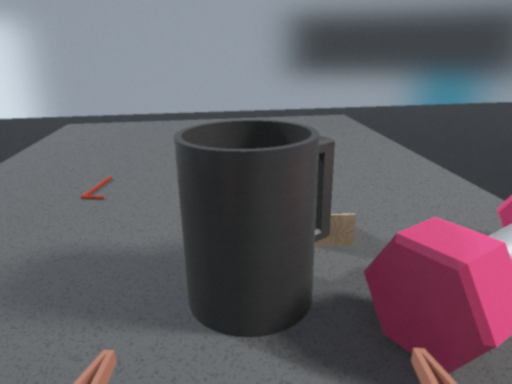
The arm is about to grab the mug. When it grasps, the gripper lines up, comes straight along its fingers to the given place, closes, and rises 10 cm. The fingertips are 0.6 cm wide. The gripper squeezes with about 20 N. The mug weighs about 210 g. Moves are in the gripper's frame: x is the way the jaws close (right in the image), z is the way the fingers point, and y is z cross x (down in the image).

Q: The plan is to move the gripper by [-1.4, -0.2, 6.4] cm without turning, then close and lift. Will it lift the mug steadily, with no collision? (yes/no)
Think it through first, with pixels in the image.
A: Open fingertips: [131, 255] and [336, 253]
Their height above the table: 4.4 cm
Way in: clear.
The fingers overlap it by 0.6 cm from their tips.
They only catch its edge, so the first finger pushes it aside.
Answer: no

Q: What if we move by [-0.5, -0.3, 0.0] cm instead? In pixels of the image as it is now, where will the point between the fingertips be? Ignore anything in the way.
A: [247, 348]

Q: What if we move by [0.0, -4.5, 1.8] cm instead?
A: [261, 210]

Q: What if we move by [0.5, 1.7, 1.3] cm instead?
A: [275, 366]

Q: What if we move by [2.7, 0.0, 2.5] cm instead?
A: [332, 308]
